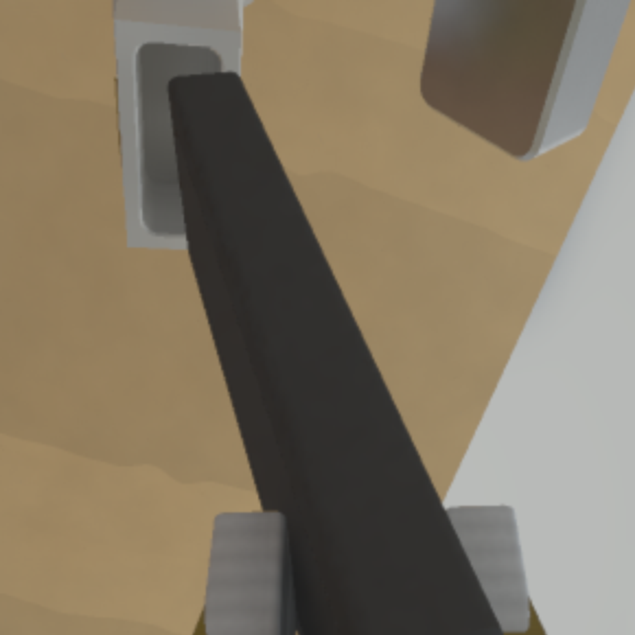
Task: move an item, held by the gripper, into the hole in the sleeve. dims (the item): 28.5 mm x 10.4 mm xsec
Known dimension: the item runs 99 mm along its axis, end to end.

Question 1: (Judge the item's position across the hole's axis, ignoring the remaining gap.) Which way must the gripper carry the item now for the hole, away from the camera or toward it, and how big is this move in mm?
Away from the camera, 2 mm.
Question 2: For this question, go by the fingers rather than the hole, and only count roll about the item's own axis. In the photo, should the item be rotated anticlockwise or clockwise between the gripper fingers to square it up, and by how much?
It should be rotated 3° anticlockwise between the fingers.
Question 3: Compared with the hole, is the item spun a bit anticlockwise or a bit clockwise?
anticlockwise
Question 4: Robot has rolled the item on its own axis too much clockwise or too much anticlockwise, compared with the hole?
anticlockwise
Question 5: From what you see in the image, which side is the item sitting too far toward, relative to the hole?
The right
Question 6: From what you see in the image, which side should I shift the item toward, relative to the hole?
The left
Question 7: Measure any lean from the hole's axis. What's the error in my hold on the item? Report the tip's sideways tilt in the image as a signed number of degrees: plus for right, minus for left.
-8°
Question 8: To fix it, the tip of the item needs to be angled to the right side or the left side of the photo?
It needs to be angled to the right side.
